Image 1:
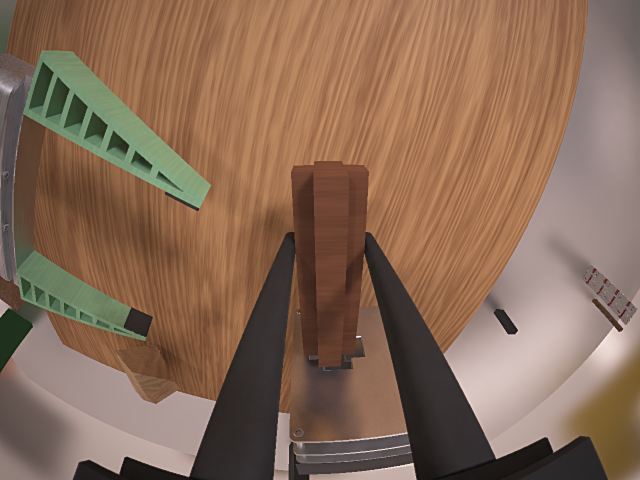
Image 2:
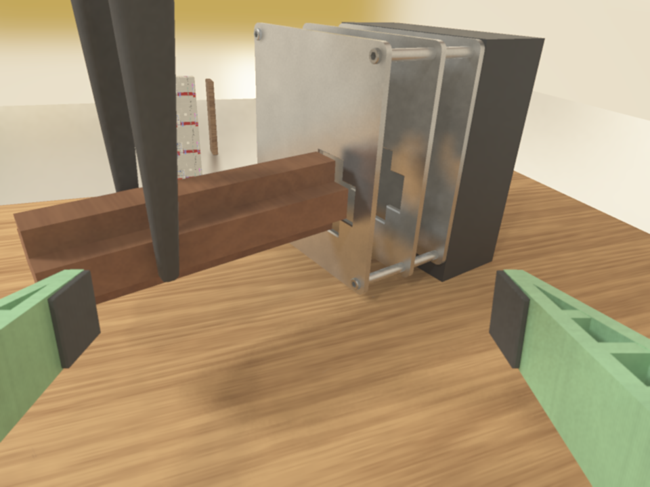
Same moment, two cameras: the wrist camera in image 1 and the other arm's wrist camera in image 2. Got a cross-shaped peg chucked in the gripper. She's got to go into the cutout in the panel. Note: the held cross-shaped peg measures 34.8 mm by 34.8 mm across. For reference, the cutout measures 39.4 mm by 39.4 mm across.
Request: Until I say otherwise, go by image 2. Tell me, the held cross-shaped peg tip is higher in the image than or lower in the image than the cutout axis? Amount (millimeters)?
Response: 1.7 mm higher

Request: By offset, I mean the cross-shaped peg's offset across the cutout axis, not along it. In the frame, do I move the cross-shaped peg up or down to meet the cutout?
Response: down

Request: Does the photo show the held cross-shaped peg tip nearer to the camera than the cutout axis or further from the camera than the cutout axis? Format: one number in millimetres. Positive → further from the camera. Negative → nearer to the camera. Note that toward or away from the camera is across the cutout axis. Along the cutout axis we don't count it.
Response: -7.7

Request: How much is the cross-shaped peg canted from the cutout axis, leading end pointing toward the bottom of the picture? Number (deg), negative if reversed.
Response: -2

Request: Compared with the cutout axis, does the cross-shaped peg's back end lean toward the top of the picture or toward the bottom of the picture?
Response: Down
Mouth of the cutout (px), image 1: (336, 347)
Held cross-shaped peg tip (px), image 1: (328, 347)
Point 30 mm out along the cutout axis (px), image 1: (338, 320)
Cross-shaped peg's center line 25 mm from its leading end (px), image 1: (328, 322)
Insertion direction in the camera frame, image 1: [-0.01, 0.88, 0.48]
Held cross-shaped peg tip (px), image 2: (324, 190)
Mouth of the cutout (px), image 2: (328, 193)
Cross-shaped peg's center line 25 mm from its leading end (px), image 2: (279, 202)
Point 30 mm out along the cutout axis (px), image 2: (276, 205)
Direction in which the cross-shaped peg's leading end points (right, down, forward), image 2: [0.80, -0.27, 0.54]
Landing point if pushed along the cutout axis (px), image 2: (336, 188)
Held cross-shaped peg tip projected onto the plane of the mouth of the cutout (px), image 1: (328, 353)

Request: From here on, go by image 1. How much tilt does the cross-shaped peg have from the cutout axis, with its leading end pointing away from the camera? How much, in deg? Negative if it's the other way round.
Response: -1
